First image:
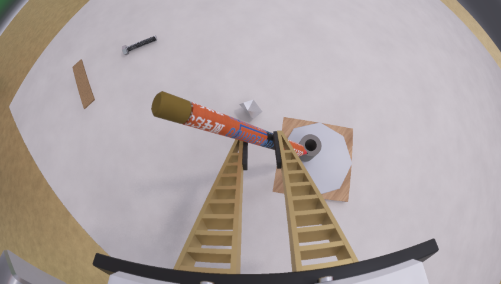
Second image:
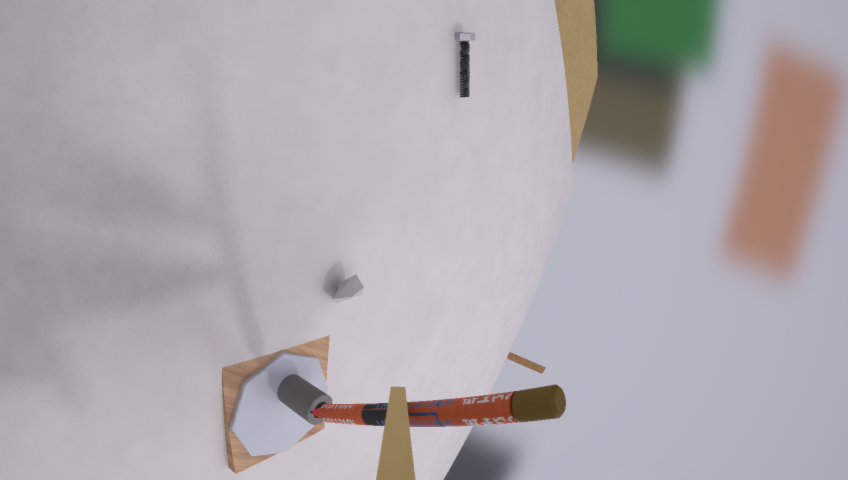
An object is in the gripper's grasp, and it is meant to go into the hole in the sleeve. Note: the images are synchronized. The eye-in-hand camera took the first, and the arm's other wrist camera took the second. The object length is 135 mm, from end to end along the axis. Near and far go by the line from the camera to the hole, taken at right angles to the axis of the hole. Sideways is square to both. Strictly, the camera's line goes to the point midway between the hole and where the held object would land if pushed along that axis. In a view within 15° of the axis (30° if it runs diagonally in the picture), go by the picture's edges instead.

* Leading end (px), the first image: (307, 153)
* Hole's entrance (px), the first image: (310, 145)
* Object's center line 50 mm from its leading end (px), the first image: (278, 143)
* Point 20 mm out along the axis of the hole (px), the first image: (316, 138)
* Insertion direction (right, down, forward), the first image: [0.06, 0.27, 0.96]
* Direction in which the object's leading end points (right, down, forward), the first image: [0.61, 0.17, 0.78]
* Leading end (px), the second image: (310, 412)
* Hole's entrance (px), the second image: (320, 410)
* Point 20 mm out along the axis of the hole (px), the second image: (347, 427)
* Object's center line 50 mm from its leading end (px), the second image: (366, 414)
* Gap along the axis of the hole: 0.4 mm
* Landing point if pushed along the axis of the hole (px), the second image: (310, 411)
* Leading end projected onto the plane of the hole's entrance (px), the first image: (307, 153)

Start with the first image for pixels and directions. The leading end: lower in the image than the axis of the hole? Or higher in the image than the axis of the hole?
Lower

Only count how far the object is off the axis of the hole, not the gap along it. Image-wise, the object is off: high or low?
Low

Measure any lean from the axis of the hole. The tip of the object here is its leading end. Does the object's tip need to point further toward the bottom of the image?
Yes

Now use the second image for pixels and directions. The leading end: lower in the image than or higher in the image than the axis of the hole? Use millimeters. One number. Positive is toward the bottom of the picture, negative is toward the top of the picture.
4.1

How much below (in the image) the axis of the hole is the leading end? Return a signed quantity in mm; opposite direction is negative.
4.1
